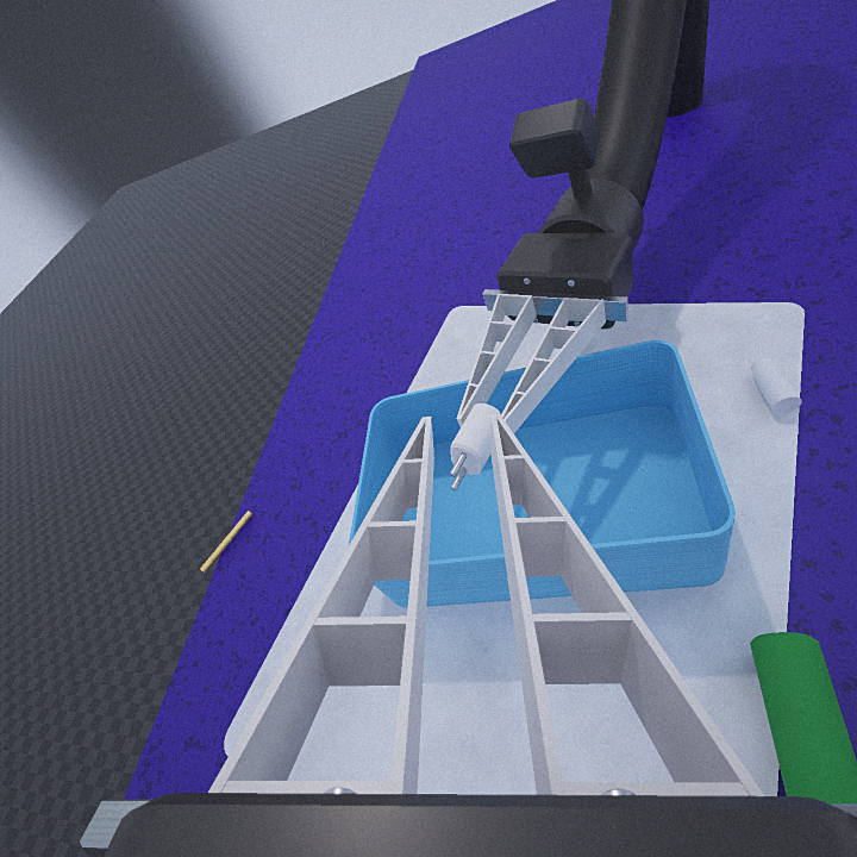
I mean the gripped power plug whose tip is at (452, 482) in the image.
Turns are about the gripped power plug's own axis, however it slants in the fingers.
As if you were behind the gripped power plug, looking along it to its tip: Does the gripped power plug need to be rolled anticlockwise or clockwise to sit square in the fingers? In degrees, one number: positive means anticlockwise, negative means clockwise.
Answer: -17

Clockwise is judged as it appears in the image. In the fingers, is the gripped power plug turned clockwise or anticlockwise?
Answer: clockwise

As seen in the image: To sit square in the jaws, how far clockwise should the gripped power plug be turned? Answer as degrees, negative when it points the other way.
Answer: -17
